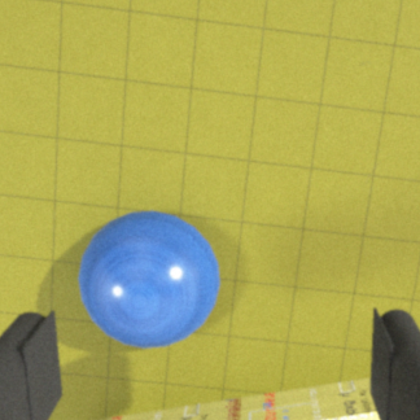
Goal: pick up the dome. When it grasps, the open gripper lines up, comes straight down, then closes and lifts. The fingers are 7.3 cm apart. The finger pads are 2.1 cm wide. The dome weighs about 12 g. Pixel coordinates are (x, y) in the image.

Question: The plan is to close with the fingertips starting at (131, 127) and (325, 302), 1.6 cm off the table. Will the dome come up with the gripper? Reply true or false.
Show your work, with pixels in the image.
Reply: Way in: clear.
Between the pads: nothing. They close 1.0 cm to the side of it.
Answer: false
